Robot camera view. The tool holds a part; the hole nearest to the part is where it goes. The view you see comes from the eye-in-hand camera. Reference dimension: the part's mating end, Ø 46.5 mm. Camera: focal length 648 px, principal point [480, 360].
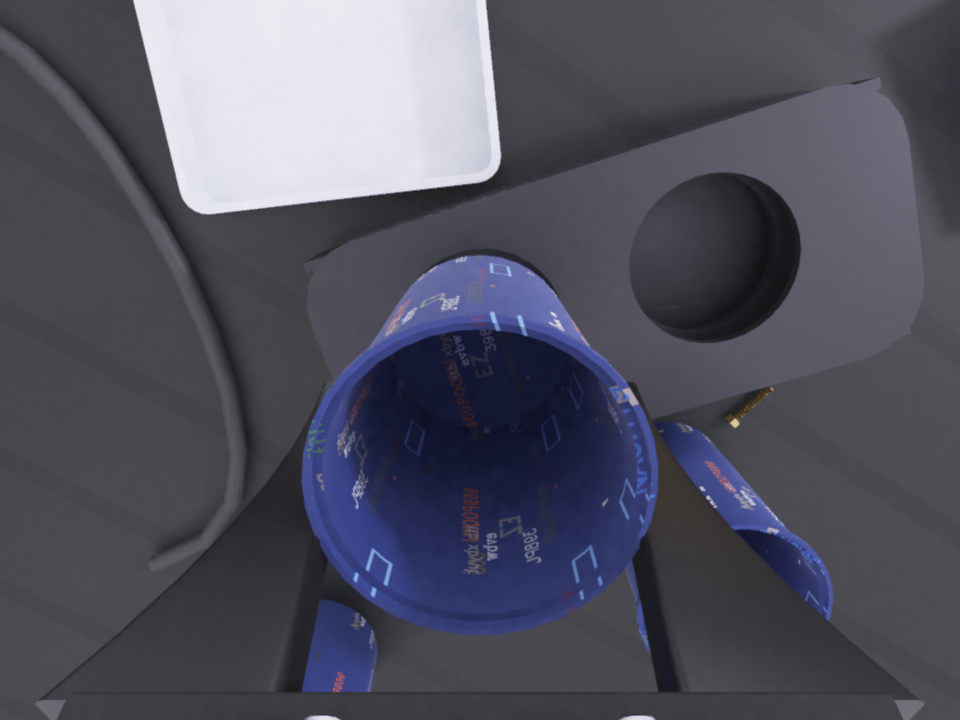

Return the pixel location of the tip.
[479, 346]
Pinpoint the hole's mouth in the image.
[482, 331]
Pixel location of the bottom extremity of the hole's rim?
[482, 408]
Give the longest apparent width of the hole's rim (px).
165 px
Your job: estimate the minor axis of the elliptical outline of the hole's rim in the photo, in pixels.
159 px
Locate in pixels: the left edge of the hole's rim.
[400, 331]
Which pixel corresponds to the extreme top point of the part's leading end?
[479, 255]
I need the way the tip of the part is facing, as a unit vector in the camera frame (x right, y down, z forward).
[0.00, -0.30, 0.95]
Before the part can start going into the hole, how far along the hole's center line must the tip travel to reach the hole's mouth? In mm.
Hard to tell when looking along the axis: about 23 to 44 mm. A side view would settle it.
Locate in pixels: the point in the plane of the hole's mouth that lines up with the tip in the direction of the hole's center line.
[479, 320]
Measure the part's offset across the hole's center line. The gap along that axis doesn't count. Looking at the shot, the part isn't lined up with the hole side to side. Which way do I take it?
Right
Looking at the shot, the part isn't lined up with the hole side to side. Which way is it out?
Left
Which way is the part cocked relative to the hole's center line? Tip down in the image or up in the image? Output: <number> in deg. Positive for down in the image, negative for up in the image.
0
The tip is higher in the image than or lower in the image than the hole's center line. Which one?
Higher
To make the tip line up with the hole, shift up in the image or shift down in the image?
Down
